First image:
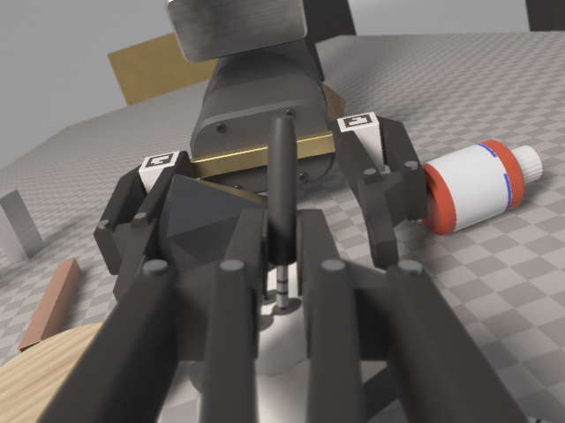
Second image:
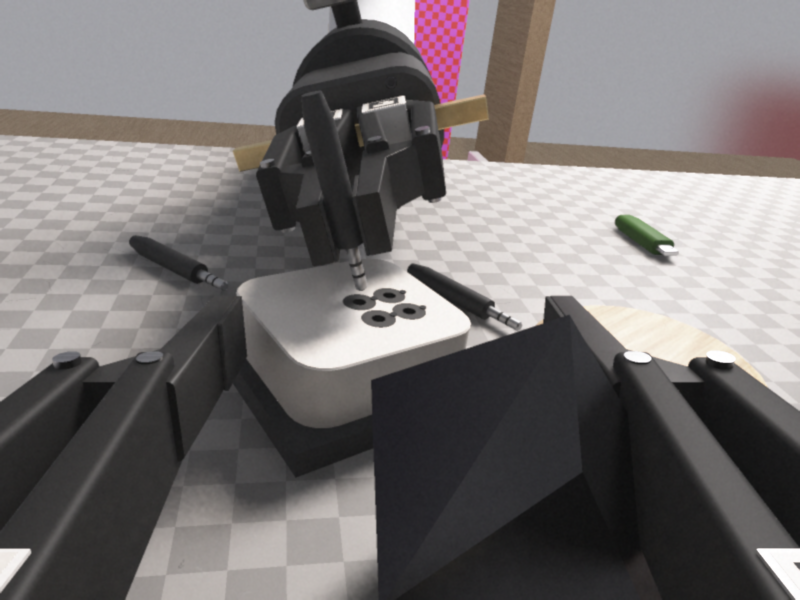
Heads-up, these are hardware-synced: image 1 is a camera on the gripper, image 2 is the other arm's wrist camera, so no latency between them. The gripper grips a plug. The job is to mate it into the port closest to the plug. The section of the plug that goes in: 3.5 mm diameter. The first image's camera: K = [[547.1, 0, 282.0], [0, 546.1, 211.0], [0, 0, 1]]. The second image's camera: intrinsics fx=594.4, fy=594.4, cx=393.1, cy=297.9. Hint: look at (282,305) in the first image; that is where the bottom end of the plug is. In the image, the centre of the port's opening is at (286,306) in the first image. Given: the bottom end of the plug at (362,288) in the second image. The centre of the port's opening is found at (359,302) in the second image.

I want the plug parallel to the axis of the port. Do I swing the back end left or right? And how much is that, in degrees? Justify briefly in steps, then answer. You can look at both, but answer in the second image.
Tip at (362,288)
50 mm back along its center line: (315,107)
If it were straight, that would be at (377,103)
The difference has a component of 62.1 px left
At about 4.19 px/mm, that's 62.1 / 4.19 = 14.8 mm
Its back end leans asin(14.8 / 50) = 17° that way, so its tip points right
So: Right, 17°

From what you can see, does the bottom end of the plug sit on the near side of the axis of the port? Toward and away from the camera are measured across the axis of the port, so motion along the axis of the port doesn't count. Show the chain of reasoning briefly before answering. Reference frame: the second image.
The second image: tip at (362,288), port at (359,302)
The first image: tip at (282,305), port at (286,306)
Let g be the gap along the axis, d the offset away from the second image's camera, and s the offset to the right in the second image
s ≈ 0.5 mm
In the second image it looks 3.8 mm out along the axis: 0.88 g + 0.48 d = 3.8
In the first image it looks 0.7 mm out along the axis: 0.88 g - 0.47 d + 0.08 s = 0.7
Solving: g = 2.5 mm, d = 3.3 mm
So: No

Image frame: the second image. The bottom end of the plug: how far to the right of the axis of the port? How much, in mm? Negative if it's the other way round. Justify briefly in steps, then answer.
Tip at (362,288), port at (359,302)
Gap along the axis ≈ 2.5 mm
Pushed straight in, it lands at (361,296)
Its miss has a component of 1.7 px right
Scale that way ≈ 3.6 px/mm
Offset = 1.7 / 3.6 = 0.5 mm
So: 0.5
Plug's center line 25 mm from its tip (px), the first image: (282,222)
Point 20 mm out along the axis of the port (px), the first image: (265,245)
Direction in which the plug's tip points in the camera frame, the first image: [0.00, 0.94, 0.34]
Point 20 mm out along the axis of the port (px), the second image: (364,234)
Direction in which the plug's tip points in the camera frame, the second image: [0.20, 0.86, 0.47]
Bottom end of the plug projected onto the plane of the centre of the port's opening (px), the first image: (285,312)

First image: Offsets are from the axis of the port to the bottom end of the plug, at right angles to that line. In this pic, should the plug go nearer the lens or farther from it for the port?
Farther
